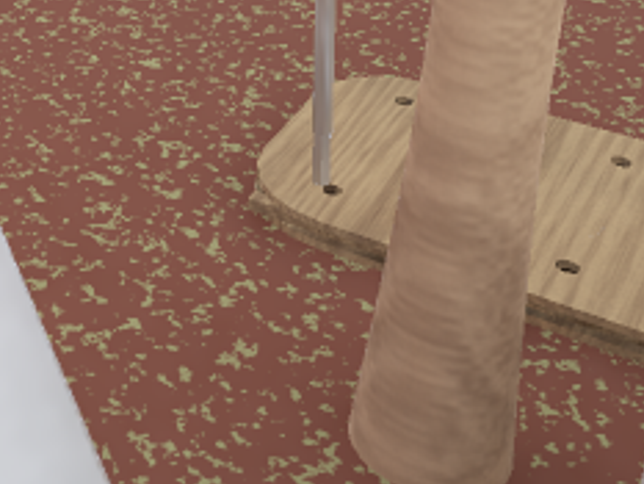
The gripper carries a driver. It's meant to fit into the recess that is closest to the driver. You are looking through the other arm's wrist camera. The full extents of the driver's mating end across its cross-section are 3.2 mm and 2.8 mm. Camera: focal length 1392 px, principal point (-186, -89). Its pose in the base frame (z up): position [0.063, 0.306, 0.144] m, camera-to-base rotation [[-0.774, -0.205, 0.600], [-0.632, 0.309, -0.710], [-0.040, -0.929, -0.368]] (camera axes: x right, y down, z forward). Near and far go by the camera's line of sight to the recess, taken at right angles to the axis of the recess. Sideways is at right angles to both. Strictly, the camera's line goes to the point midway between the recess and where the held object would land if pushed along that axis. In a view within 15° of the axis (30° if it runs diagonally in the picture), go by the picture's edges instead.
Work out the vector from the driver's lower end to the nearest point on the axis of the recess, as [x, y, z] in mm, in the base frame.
[-1.1, -2.7, 0.0]

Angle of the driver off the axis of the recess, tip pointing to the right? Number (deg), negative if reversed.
4.0

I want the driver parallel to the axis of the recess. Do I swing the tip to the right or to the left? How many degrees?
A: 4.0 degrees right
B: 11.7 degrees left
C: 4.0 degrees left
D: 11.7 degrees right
C

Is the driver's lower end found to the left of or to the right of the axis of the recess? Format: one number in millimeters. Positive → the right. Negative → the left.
-1.8

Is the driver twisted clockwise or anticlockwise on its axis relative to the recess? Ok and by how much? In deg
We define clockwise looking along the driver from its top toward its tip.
Unclear from this view: somewhere between 32.0 degrees clockwise and 32.0 degrees anticlockwise. I'd look again from closer, or from another side.

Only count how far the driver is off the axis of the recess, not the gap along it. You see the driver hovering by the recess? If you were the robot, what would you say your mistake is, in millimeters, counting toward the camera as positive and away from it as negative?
+2.3 mm

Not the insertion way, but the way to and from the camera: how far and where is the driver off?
2.3 mm too close to the camera

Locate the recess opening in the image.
(331, 189)

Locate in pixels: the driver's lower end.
(321, 182)

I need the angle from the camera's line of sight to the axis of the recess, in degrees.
58.4 degrees

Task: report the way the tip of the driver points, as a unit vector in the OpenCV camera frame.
[0.10, 0.94, 0.32]

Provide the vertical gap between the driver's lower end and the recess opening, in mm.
2.5 mm

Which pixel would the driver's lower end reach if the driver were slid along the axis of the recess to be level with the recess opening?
(319, 194)
